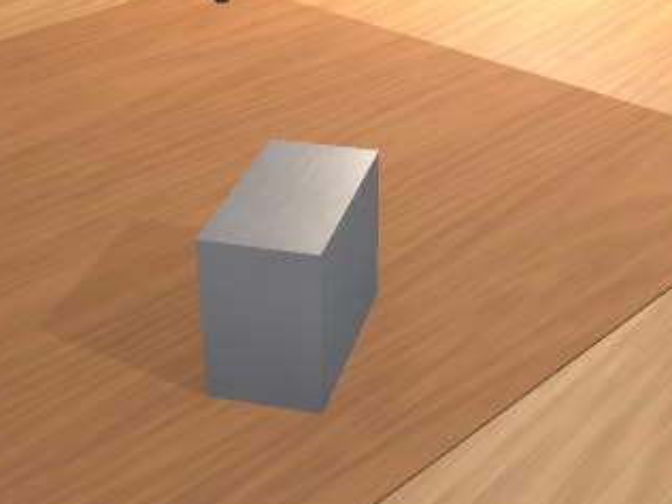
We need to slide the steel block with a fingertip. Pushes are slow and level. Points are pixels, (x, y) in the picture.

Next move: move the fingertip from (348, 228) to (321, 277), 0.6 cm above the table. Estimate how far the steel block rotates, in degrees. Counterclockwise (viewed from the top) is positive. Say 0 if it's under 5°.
0
